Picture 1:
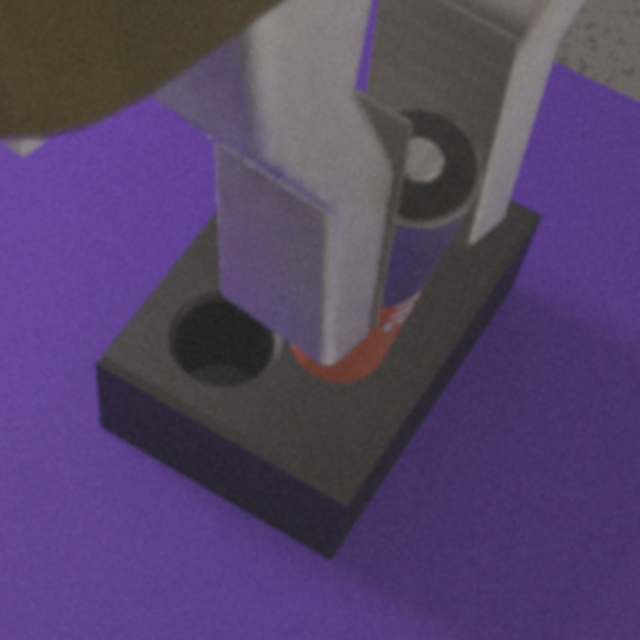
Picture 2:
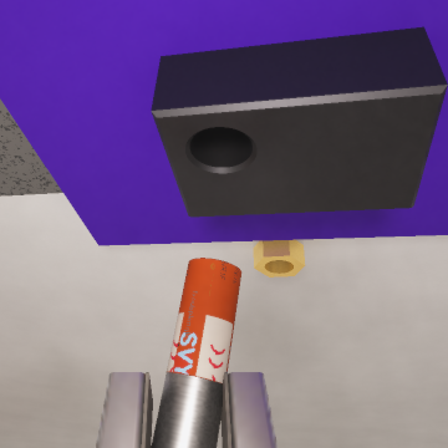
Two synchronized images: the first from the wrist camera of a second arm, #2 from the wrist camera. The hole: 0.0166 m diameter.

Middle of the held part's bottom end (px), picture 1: (338, 336)
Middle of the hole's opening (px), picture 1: (225, 338)
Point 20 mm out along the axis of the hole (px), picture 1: (231, 263)
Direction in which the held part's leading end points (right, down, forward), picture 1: [-0.04, 0.19, 0.98]
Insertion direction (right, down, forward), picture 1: [0.00, 0.39, 0.92]
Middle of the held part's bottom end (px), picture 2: (215, 266)
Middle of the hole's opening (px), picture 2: (220, 151)
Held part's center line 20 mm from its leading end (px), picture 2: (201, 345)
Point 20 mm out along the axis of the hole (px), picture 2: (218, 216)
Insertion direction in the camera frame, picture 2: [0.08, -0.76, 0.64]
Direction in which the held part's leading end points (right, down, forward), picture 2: [0.20, -0.85, 0.49]
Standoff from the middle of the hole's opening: 22.4 mm
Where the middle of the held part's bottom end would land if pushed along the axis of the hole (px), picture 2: (218, 196)
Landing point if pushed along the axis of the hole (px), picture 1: (320, 414)

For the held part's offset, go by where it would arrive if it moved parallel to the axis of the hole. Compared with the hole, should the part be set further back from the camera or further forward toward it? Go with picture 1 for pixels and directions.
Further back

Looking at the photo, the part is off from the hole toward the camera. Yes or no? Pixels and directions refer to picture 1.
Yes

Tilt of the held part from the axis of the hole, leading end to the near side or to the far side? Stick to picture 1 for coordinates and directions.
Far side

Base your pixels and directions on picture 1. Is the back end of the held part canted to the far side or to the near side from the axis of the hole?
Near side

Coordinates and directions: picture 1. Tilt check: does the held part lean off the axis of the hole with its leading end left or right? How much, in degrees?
4° left

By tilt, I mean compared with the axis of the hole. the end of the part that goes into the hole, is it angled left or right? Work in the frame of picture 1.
left

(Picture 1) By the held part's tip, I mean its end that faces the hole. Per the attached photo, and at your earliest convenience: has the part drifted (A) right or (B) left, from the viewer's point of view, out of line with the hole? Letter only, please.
A

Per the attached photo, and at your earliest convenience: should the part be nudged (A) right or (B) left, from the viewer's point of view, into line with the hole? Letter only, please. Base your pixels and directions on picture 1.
B

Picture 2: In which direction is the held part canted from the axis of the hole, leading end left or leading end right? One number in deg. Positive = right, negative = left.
+7

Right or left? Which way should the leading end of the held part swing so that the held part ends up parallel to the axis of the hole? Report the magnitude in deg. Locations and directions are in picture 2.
7° left
